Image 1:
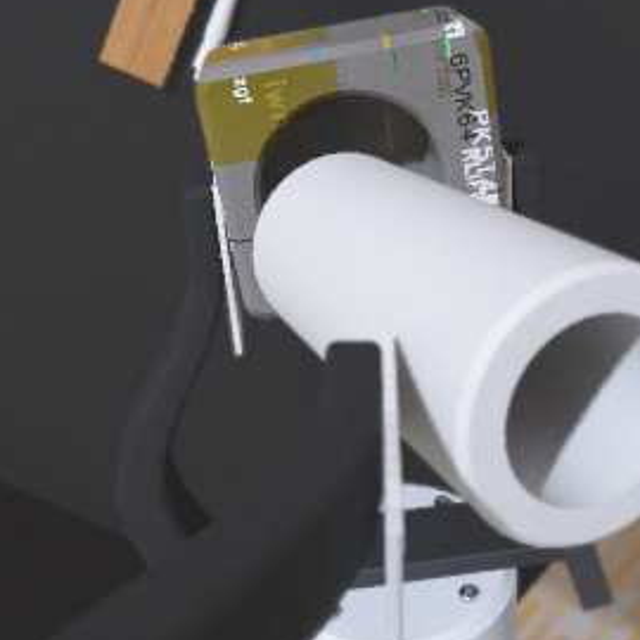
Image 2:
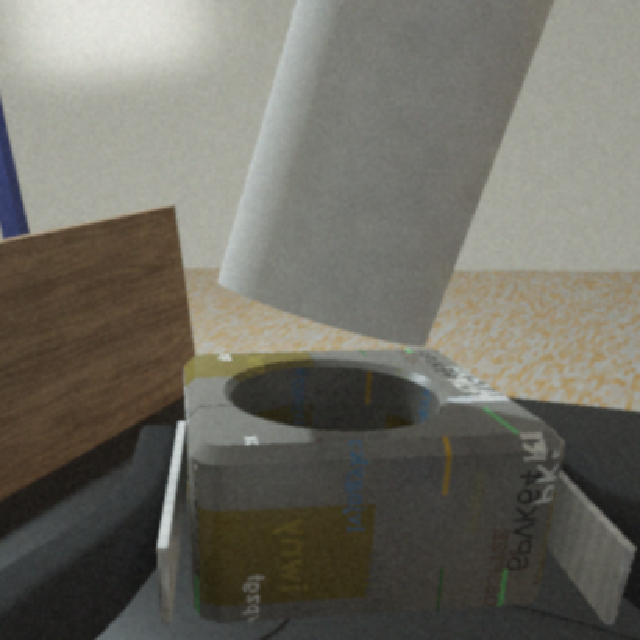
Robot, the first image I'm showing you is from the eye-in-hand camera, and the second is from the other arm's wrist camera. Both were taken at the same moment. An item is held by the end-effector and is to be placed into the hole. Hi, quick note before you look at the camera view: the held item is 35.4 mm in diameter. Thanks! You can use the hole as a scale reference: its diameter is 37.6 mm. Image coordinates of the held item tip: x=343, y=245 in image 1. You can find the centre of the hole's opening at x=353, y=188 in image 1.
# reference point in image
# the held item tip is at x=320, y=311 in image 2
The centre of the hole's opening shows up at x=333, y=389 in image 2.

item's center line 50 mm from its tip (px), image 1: x=467, y=327
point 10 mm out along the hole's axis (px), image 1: x=358, y=203
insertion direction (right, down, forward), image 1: [-0.11, -0.36, 0.93]
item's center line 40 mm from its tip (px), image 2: x=404, y=54
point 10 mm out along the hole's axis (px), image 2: x=336, y=335
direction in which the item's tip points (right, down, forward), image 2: [-0.28, 0.93, 0.25]
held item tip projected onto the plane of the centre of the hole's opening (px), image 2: x=317, y=400
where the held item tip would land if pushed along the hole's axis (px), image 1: x=337, y=219
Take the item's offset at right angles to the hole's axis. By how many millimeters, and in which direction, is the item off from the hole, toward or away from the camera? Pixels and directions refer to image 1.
5 mm away from the camera
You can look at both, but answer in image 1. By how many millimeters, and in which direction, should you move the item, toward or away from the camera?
5 mm toward the camera
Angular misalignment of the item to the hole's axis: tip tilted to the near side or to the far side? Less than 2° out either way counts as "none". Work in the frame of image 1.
none
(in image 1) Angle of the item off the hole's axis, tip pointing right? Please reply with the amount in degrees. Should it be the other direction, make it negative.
-17
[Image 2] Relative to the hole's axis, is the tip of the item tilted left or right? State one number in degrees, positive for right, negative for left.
-16
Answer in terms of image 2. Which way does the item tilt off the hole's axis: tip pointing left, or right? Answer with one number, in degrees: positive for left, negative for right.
+16
